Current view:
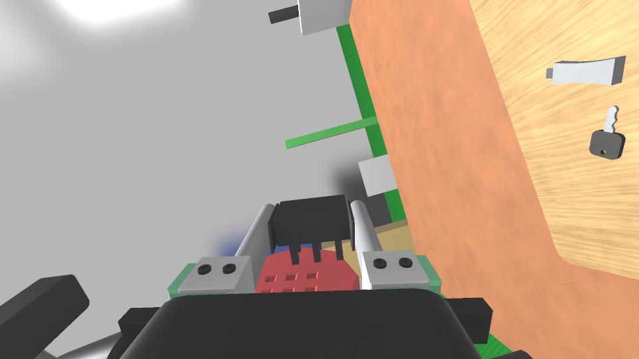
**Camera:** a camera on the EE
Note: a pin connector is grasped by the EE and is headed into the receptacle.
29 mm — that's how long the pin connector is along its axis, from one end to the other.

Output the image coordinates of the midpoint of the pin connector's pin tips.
[318, 254]

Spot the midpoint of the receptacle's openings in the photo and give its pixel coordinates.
[289, 283]

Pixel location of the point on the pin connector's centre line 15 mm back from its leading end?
[314, 230]

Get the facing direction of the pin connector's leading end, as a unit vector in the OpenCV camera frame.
[0.12, 0.95, 0.29]

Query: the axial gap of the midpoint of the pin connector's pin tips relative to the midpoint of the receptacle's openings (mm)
12

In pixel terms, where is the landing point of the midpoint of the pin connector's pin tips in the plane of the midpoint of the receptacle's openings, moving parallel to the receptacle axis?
[320, 271]

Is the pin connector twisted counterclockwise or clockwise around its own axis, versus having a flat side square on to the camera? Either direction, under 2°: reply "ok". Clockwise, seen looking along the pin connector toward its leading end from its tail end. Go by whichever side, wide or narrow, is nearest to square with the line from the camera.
clockwise

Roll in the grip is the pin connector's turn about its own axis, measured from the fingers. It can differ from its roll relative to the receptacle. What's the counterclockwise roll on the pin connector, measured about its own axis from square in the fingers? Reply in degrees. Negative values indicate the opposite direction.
0.0

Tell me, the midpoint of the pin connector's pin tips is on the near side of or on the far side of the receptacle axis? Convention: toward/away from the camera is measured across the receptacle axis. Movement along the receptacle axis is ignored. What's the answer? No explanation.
far side

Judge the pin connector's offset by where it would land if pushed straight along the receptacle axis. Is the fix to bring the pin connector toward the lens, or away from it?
Toward the lens, 5 mm.
